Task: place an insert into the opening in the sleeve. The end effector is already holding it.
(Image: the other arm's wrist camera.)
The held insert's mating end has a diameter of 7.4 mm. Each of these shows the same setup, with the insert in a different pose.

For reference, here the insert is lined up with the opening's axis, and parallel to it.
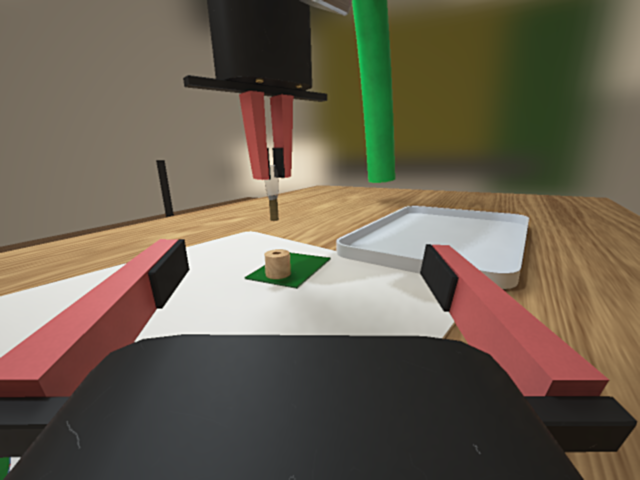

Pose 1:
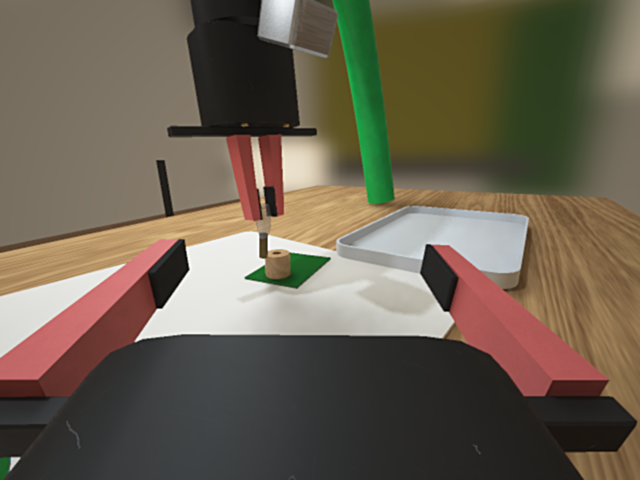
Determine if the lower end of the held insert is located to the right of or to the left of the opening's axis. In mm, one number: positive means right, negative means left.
-12.0
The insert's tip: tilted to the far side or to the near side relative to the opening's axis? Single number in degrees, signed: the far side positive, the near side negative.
6
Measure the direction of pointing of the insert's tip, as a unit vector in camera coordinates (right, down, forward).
[-0.08, 0.92, 0.37]

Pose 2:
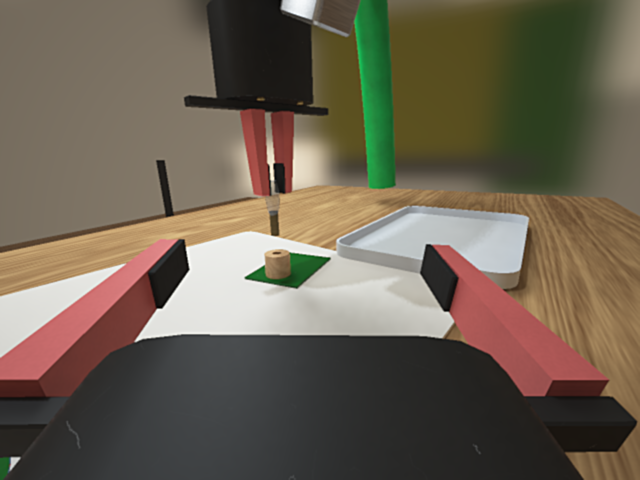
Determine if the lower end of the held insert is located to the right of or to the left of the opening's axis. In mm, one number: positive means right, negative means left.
-0.3
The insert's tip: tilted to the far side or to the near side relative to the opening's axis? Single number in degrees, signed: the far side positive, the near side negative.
0
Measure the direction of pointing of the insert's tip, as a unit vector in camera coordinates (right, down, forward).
[0.03, 0.96, 0.29]

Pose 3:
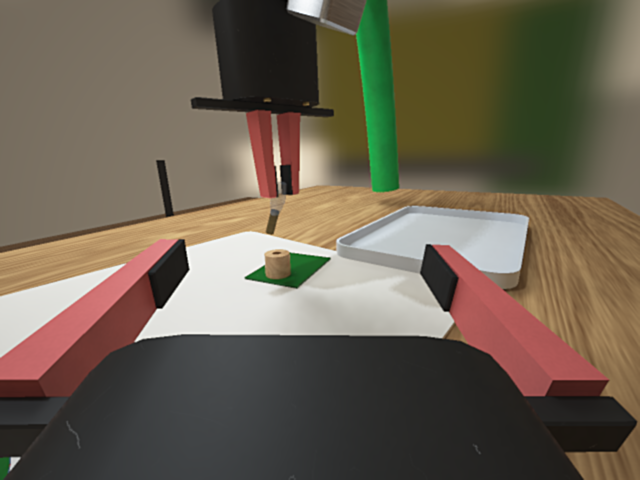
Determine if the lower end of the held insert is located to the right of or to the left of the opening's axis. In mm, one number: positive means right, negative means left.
-5.0
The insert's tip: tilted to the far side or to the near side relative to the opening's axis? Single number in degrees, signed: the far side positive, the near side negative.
13
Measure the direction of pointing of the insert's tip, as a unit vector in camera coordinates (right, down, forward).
[-0.29, 0.86, 0.43]

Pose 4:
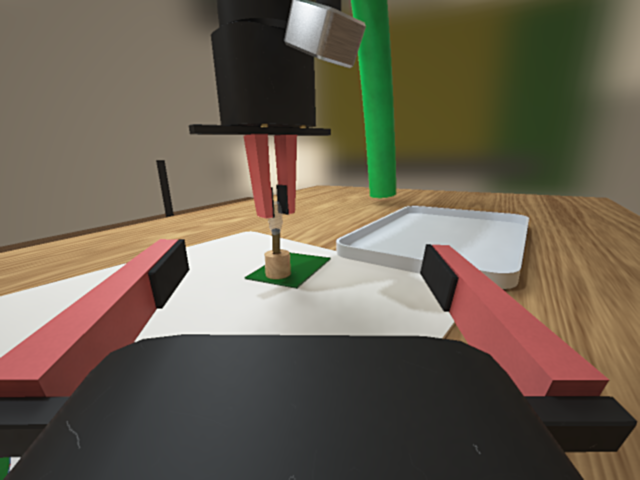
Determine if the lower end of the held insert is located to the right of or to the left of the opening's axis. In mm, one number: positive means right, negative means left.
-0.3
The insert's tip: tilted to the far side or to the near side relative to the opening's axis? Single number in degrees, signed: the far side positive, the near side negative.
12
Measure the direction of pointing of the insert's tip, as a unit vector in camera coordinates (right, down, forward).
[-0.05, 0.88, 0.48]

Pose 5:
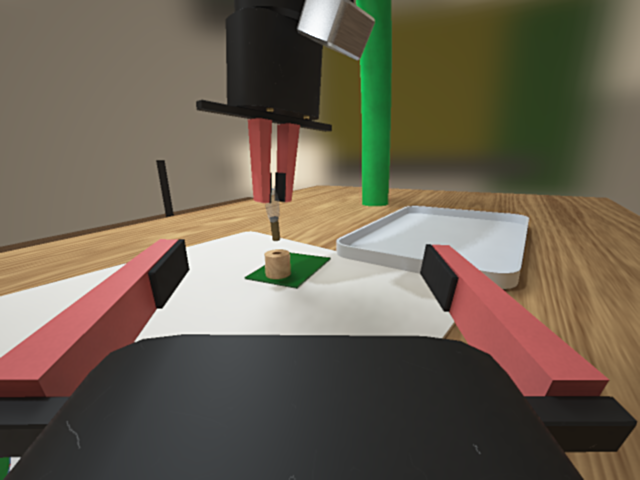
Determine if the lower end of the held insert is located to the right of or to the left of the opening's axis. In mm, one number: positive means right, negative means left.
0.4
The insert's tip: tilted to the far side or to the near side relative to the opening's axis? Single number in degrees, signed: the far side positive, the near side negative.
7
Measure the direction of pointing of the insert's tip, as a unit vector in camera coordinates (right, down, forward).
[0.04, 0.91, 0.41]

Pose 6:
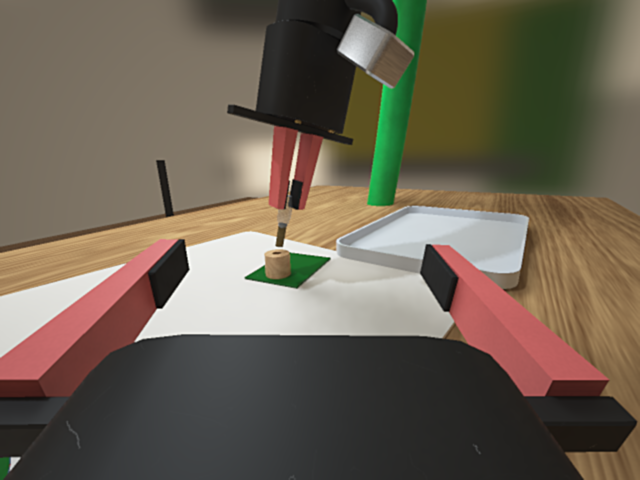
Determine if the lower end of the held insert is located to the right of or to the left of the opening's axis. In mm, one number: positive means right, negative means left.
2.4
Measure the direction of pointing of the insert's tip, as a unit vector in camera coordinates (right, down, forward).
[-0.19, 0.95, 0.26]

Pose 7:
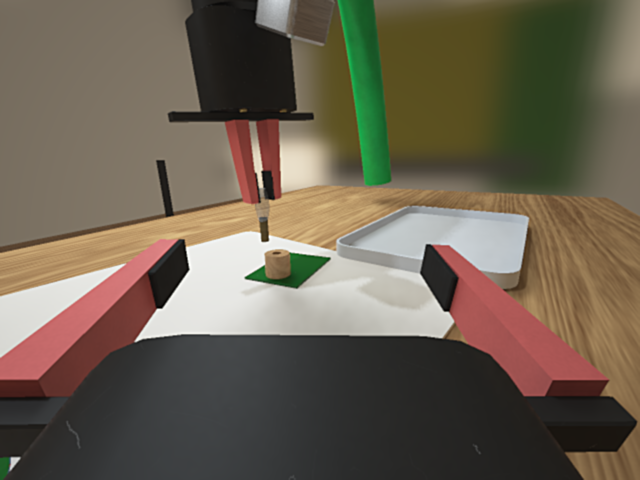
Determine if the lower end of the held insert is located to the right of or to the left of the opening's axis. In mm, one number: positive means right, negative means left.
-9.4
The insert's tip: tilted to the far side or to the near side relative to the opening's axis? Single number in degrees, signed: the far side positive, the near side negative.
0
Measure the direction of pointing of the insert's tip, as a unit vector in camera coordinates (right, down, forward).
[0.03, 0.96, 0.29]
